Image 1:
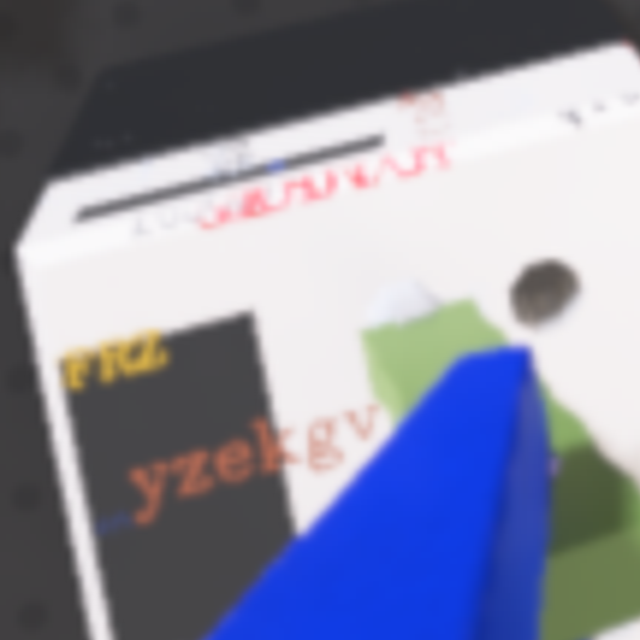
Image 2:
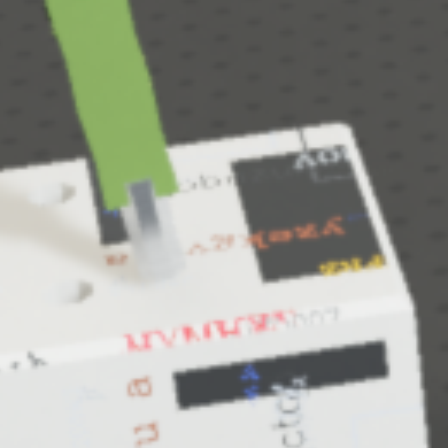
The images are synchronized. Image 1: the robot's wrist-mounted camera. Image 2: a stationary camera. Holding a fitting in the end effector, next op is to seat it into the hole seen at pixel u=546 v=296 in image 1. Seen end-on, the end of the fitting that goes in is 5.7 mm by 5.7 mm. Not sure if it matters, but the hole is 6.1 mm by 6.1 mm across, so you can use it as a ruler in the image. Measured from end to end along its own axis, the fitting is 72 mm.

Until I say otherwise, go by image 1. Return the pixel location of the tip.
x=403, y=316

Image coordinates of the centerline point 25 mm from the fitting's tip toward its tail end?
x=450, y=384

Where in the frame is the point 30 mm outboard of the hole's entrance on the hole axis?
x=588, y=420

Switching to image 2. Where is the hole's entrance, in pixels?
x=68, y=292

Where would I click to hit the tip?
x=162, y=268

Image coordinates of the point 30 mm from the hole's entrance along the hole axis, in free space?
x=30, y=65

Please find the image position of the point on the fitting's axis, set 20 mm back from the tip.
x=123, y=128

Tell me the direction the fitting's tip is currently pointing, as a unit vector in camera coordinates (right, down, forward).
[0.13, 0.77, 0.62]

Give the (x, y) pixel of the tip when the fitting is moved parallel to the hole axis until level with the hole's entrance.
x=165, y=286

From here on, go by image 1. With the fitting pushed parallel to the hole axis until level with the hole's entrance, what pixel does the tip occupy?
x=402, y=307

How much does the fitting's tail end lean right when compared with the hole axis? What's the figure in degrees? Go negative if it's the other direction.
7

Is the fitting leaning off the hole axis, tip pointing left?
Yes

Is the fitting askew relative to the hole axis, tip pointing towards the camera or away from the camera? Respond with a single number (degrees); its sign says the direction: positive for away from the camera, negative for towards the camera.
4

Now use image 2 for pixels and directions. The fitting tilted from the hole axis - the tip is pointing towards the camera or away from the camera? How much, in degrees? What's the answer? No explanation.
5 degrees away

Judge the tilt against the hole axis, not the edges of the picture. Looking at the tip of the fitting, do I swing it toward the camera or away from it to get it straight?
Toward
